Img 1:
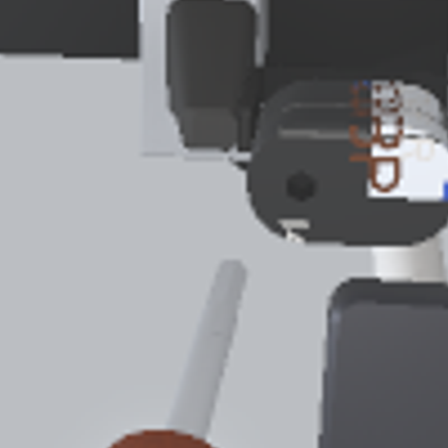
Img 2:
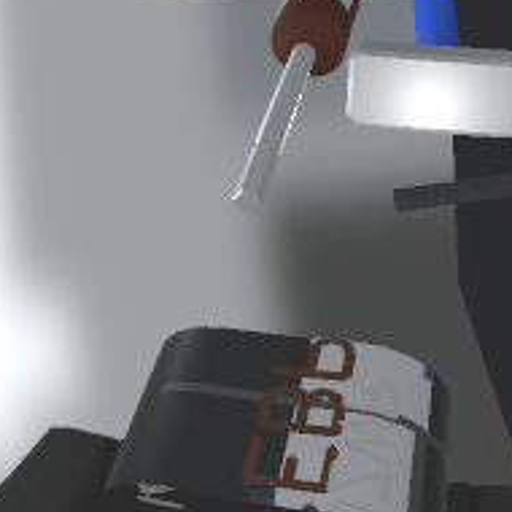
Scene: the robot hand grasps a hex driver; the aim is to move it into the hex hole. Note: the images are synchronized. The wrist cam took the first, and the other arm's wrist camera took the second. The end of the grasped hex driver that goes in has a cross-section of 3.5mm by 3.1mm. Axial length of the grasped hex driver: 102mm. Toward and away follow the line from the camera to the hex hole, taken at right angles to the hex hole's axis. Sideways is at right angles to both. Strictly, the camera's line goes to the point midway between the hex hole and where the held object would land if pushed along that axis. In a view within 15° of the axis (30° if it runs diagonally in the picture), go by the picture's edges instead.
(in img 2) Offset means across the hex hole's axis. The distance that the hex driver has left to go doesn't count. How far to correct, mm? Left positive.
-4.7 mm
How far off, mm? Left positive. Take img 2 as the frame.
4.7 mm
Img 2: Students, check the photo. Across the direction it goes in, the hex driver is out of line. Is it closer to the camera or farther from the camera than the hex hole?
Farther
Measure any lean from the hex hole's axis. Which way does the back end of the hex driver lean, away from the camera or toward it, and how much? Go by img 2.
Away from the camera, 2 degrees.
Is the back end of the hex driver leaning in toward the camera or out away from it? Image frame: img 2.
away
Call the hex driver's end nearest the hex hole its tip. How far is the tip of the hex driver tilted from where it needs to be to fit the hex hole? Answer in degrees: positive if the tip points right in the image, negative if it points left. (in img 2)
+2°
